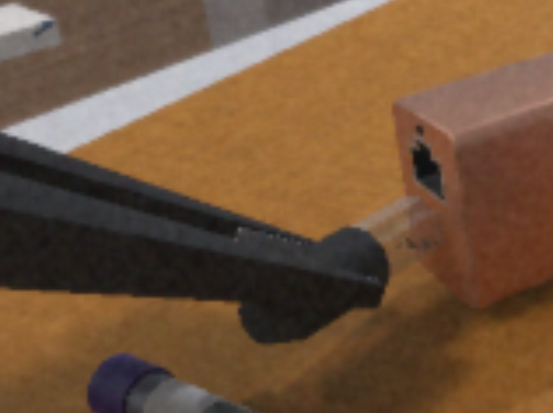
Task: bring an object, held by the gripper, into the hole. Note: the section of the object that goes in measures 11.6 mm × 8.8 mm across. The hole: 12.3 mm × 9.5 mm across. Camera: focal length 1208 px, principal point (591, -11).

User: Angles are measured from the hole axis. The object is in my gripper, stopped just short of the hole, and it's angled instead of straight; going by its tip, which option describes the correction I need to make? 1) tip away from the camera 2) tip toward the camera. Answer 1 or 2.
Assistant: 2
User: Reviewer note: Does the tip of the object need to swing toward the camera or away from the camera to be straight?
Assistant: The tip needs to swing 19° toward the camera.
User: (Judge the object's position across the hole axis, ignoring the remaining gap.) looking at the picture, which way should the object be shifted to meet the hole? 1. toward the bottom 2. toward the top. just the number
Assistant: 2
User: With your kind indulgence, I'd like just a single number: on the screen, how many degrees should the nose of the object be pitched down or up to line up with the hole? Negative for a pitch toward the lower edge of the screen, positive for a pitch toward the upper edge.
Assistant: -8°
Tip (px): (421, 223)
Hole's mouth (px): (427, 172)
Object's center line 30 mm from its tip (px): (299, 296)
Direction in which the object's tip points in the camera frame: [0.58, -0.27, 0.77]
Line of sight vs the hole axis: 70°
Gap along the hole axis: 3 mm
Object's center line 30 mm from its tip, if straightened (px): (267, 279)
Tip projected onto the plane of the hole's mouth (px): (436, 217)
